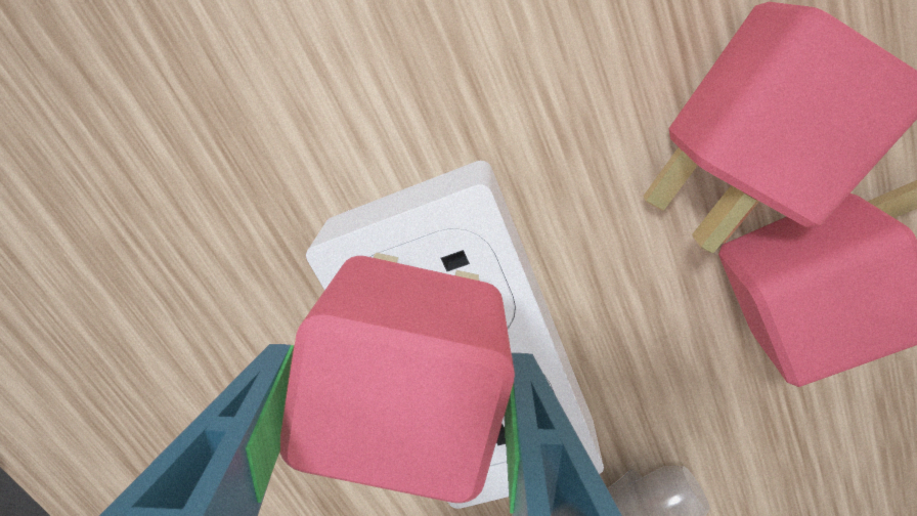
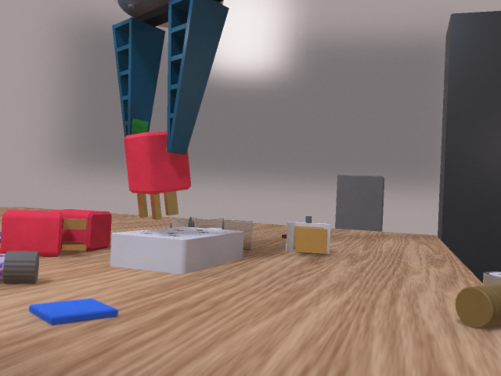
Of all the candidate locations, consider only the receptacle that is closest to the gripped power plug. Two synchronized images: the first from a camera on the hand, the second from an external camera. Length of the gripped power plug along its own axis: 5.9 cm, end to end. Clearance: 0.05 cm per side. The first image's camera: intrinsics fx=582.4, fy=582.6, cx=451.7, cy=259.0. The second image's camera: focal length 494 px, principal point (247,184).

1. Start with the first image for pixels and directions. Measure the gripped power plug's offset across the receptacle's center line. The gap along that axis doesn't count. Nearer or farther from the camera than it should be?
nearer
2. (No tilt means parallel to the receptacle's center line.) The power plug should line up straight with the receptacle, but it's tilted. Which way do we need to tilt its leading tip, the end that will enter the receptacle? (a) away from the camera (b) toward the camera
b
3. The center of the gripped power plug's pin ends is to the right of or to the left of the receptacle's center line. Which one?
Left
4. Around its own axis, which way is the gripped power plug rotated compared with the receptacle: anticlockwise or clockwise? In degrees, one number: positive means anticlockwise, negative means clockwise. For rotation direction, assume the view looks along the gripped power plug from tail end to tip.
-35
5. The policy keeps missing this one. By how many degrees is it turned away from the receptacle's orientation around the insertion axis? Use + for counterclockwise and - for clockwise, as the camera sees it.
-35°
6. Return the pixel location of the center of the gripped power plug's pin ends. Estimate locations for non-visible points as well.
(419,301)
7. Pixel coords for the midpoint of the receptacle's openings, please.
(433,299)
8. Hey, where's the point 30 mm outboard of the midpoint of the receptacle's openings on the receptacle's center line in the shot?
(422,359)
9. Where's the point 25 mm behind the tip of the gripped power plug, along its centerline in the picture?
(410,340)
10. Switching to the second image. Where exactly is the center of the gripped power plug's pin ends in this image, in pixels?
(162,216)
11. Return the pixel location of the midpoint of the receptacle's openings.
(166,233)
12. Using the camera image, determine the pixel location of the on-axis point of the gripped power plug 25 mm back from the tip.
(159,181)
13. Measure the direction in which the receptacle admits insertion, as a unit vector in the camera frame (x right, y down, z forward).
[-0.05, 1.00, -0.03]
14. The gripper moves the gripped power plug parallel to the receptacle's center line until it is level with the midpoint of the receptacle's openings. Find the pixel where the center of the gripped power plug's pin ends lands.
(161,234)
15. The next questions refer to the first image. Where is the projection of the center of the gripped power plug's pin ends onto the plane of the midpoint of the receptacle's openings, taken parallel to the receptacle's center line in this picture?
(423,279)
